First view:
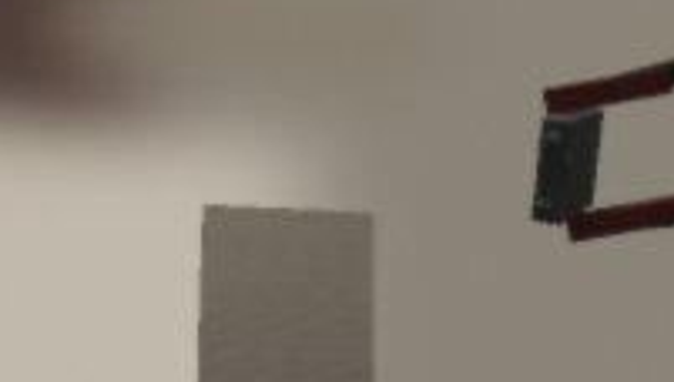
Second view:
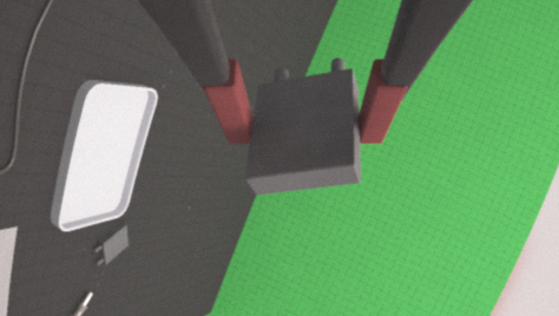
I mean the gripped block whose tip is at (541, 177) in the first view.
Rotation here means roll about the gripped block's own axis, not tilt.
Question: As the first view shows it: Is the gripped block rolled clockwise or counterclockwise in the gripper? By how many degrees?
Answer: clockwise, 16.1°
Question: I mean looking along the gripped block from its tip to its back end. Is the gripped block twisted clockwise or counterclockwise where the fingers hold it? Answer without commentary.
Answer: clockwise
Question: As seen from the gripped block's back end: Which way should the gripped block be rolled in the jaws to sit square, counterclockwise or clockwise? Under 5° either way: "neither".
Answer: clockwise
